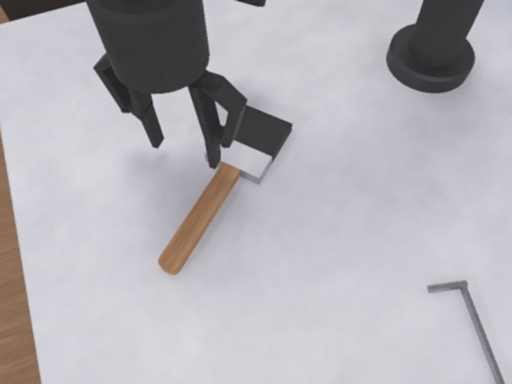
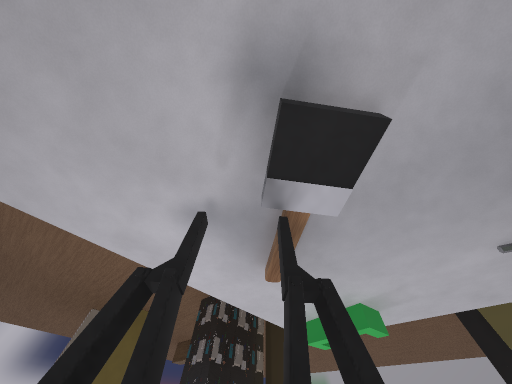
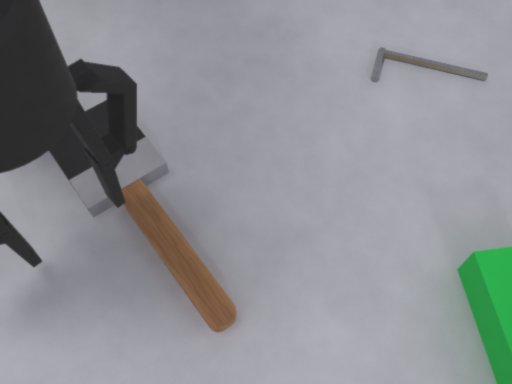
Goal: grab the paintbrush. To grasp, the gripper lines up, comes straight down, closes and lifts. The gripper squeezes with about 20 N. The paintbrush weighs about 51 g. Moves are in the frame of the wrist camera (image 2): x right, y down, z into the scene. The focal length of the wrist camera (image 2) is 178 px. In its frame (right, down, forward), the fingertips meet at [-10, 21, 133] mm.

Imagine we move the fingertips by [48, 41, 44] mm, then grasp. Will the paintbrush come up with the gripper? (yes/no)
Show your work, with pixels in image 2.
Open fingertips: [267, 252] and [321, 256]
Their height above the table: 7 mm
Way in: clear.
The fingers overlap it by 5 mm from their tips.
Width at the pads: 18 mm
Once gripped, the pads press on it head-on.
Weight: about 51 g
Center of mass: [299, 203], 67 mm horizontally from the middle of where it's gripped
The pads can hold that.
Answer: yes

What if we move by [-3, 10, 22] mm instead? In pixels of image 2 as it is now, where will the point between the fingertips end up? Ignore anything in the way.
[241, 227]

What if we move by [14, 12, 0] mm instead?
[261, 236]

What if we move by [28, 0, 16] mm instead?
[277, 217]
